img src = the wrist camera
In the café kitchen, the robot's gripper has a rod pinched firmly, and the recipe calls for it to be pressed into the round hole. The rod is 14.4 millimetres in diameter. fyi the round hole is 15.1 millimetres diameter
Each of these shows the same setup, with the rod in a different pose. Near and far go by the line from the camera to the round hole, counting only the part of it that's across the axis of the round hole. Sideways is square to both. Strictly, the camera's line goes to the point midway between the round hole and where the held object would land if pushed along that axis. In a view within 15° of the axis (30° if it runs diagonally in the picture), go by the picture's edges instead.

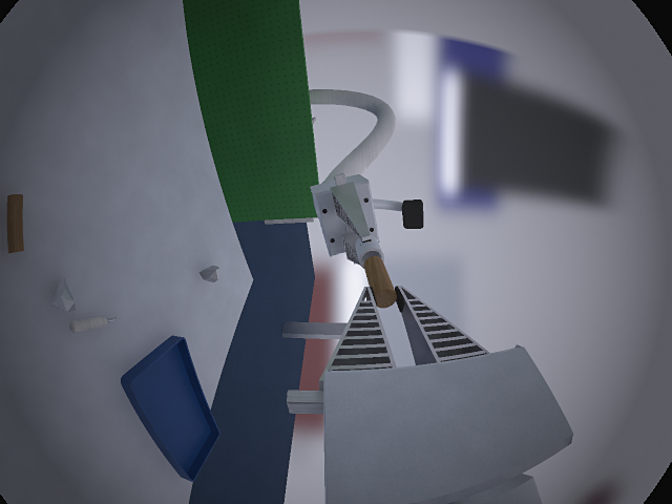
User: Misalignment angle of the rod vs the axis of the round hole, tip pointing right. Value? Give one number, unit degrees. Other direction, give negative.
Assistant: 0
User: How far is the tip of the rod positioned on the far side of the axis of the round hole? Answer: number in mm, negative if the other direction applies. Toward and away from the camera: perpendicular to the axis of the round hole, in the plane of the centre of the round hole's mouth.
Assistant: 0.0
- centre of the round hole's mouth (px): (371, 259)
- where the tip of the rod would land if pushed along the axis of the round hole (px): (371, 259)
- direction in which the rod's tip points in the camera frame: [-0.01, -0.50, 0.87]

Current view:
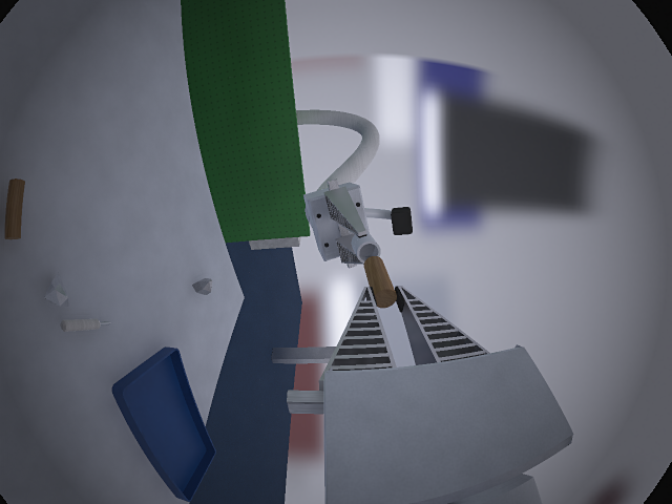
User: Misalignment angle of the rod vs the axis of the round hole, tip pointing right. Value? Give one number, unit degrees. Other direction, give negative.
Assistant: 4
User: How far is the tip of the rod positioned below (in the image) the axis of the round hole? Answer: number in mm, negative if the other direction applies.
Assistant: 2.5
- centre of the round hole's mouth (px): (368, 252)
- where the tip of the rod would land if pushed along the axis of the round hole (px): (368, 255)
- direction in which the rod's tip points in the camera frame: [-0.01, -0.50, 0.87]

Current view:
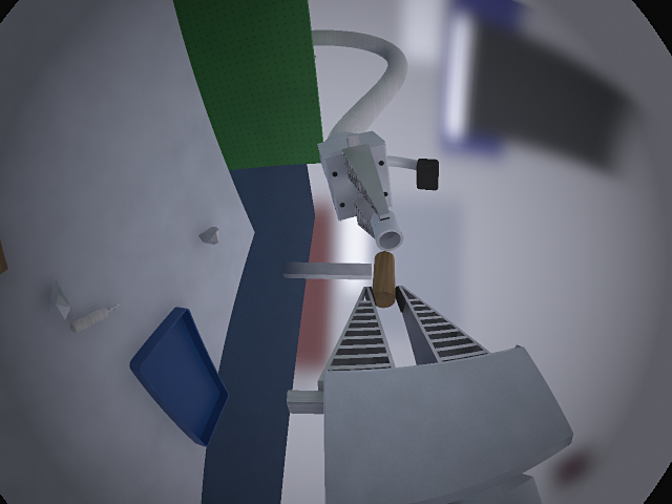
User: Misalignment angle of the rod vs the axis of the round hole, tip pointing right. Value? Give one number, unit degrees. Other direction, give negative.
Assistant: 9
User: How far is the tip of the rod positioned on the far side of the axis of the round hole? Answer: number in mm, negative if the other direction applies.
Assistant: 14.1
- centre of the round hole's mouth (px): (390, 240)
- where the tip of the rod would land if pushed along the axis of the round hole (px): (384, 257)
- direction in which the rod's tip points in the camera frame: [0.19, -0.62, 0.76]

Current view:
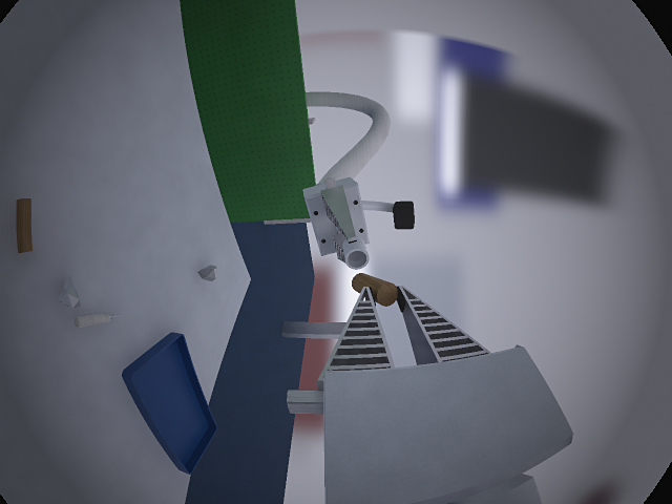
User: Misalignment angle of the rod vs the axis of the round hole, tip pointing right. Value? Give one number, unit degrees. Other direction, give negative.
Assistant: -21
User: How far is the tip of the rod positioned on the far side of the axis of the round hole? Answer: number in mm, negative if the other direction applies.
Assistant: 6.5
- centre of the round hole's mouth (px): (357, 259)
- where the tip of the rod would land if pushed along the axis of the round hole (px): (356, 266)
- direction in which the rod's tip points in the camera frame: [-0.28, -0.09, 0.96]

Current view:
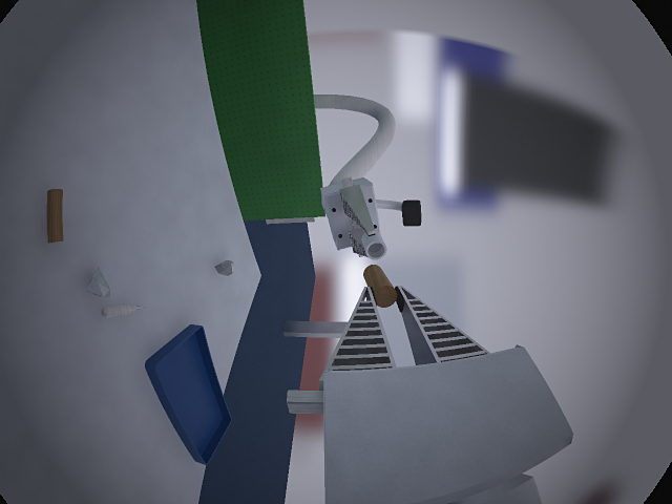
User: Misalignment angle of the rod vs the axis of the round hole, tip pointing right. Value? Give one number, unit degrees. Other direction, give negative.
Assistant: -5
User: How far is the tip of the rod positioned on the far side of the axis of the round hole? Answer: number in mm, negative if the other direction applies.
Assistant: -7.0
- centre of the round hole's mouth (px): (376, 250)
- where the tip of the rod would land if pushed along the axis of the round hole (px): (364, 247)
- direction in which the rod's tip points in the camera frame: [-0.01, -0.29, 0.96]

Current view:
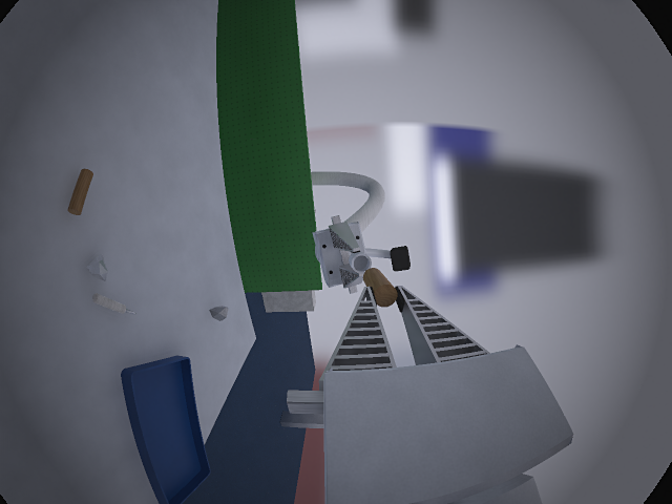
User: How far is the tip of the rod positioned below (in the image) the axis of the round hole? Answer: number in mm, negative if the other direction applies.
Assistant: 1.8
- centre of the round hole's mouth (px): (361, 263)
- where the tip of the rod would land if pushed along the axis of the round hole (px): (361, 265)
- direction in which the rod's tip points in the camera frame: [-0.02, -0.21, 0.98]

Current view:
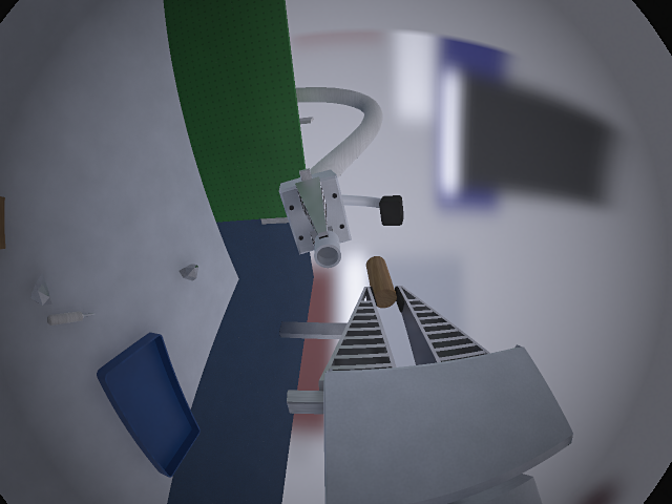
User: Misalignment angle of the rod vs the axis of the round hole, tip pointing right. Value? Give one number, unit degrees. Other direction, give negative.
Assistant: 3
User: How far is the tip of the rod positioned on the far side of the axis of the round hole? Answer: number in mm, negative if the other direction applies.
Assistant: 13.6
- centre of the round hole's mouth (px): (327, 256)
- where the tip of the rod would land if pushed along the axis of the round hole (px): (375, 263)
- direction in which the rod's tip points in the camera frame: [0.03, -0.50, 0.87]
